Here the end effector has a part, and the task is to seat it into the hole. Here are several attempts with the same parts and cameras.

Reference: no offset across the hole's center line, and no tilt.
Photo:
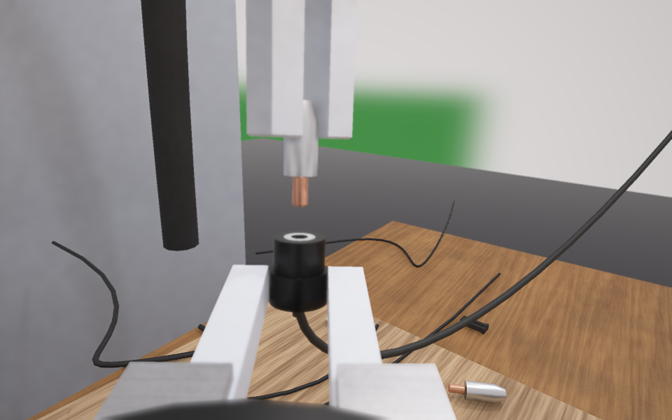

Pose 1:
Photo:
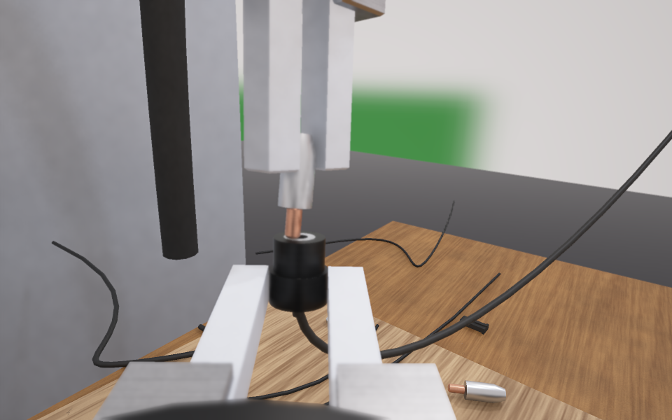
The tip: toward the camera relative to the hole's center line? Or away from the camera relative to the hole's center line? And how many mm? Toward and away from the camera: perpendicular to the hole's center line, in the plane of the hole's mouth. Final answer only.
Toward, 2.5 mm
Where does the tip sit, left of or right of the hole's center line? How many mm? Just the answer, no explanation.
Left, 2.6 mm
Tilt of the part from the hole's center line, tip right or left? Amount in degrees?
Left, 4 degrees
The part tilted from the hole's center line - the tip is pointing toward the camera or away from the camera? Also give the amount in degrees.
Toward, 4 degrees
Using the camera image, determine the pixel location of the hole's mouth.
(299, 236)
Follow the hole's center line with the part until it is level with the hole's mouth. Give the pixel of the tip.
(292, 238)
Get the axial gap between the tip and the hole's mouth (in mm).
0.3 mm

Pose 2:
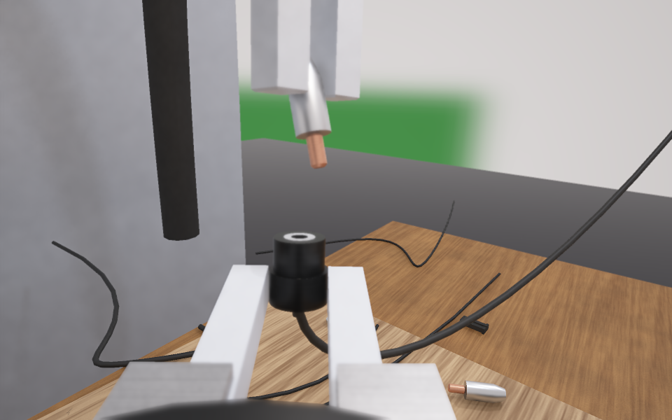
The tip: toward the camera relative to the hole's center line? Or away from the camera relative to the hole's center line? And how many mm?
Toward, 7.7 mm
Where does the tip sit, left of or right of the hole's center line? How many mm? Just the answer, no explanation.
Right, 6.4 mm
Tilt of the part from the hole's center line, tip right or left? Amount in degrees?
Right, 11 degrees
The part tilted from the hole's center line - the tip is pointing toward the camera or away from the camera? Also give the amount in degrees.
Toward, 12 degrees
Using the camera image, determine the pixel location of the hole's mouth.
(299, 236)
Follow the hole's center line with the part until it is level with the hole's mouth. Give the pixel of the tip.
(317, 242)
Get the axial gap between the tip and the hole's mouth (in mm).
25.6 mm

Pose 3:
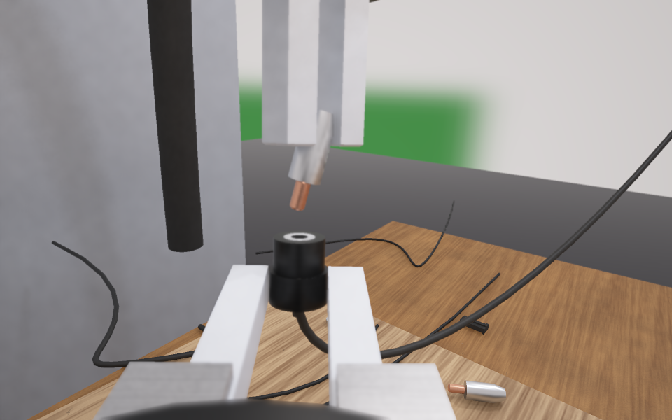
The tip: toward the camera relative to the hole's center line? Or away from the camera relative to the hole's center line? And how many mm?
Away, 4.1 mm
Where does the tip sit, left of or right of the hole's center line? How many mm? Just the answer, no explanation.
Left, 1.3 mm
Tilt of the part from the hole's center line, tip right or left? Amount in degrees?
Left, 14 degrees
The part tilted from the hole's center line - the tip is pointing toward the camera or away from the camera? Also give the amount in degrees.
Away, 2 degrees
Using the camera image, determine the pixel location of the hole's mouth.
(299, 236)
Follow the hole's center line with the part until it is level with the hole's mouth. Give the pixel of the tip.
(296, 234)
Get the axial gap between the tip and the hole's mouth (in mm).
9.4 mm

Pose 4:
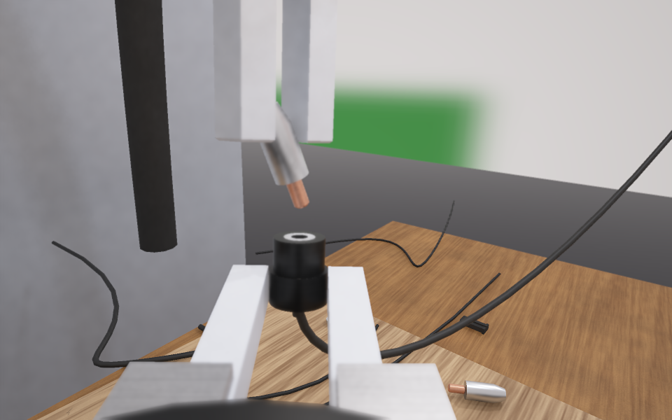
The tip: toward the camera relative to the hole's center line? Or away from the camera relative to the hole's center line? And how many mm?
Toward, 1.2 mm
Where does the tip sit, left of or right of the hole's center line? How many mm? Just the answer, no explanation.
Right, 0.9 mm
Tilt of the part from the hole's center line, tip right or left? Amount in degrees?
Right, 20 degrees
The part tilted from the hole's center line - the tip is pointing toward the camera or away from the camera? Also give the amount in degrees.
Away, 13 degrees
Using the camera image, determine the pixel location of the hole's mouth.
(299, 236)
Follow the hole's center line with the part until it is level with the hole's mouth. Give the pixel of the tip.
(301, 237)
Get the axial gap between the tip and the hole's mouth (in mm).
11.5 mm

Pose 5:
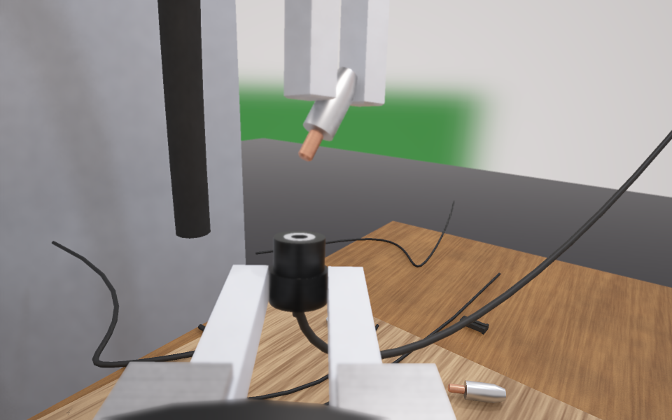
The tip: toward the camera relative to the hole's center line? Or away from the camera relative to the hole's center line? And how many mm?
Away, 3.5 mm
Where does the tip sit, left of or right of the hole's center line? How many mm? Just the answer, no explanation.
Right, 1.2 mm
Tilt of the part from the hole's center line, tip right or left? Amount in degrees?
Left, 26 degrees
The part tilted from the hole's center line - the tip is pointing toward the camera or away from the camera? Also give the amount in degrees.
Toward, 18 degrees
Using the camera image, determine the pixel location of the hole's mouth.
(299, 236)
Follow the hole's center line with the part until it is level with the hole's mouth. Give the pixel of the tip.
(302, 234)
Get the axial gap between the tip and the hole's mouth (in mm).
27.7 mm

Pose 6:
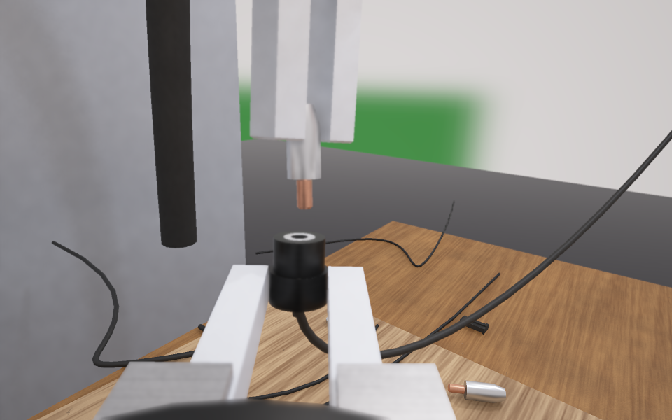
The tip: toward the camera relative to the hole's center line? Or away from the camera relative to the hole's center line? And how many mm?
Away, 1.4 mm
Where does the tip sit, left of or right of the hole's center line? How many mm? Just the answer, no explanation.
Right, 1.7 mm
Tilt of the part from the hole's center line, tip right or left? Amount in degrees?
Right, 2 degrees
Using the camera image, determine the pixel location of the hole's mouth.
(299, 236)
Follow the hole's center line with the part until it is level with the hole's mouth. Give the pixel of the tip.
(304, 235)
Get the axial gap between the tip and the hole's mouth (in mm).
10.1 mm

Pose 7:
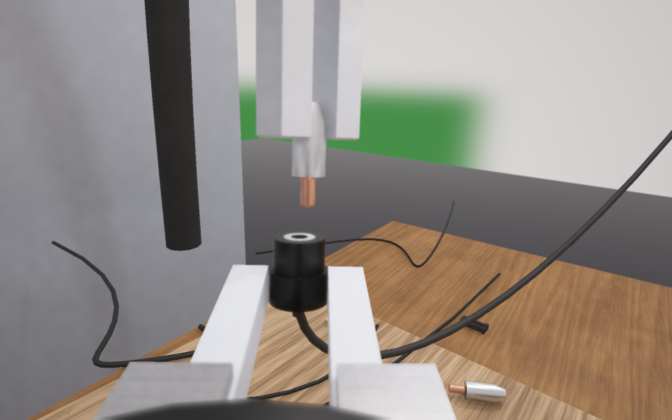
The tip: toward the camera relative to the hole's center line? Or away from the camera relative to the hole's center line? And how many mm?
Away, 1.7 mm
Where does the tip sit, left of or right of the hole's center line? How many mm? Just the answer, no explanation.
Right, 2.8 mm
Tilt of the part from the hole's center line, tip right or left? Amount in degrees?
0 degrees
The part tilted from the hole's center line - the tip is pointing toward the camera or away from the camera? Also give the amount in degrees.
0 degrees
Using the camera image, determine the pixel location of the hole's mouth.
(299, 236)
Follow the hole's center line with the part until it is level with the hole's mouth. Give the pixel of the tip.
(307, 235)
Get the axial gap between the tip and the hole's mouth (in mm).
10.8 mm
